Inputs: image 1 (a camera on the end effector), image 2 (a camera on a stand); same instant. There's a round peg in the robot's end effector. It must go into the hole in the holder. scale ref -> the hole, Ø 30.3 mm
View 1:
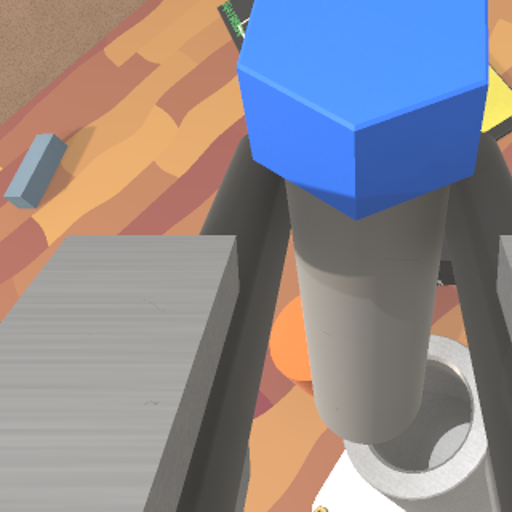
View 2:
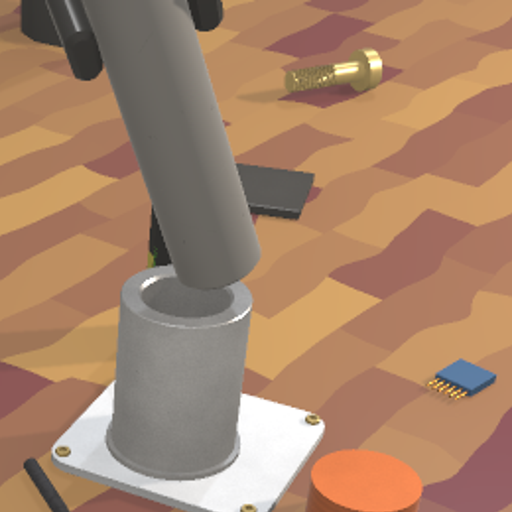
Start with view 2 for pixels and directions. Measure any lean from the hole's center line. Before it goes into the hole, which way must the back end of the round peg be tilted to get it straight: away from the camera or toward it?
The back end must be tilted 7° away from the camera.
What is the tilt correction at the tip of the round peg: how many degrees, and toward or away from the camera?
7° toward the camera
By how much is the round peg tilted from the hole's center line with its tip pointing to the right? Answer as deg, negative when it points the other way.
+20
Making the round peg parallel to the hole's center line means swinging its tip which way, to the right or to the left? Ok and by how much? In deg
Left, 20°
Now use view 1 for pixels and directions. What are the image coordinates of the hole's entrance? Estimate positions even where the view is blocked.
(416, 411)
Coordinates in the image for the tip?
(368, 392)
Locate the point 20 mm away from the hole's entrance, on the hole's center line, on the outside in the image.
(391, 385)
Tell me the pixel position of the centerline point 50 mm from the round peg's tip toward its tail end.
(368, 303)
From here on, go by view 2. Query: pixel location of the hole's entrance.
(186, 294)
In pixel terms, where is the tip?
(220, 267)
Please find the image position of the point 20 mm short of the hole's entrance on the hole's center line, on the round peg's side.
(191, 241)
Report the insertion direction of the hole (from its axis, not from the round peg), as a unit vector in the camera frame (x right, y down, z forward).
[0.01, 0.81, 0.58]
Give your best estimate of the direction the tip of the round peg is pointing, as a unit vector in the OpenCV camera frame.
[0.37, 0.73, 0.58]
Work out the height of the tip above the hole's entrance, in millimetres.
11.2 mm
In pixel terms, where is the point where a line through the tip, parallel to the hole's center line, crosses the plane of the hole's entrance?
(216, 296)
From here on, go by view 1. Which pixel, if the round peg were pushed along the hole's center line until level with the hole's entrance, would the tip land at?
(382, 406)
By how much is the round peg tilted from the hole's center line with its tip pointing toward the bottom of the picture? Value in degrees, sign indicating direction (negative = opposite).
+1
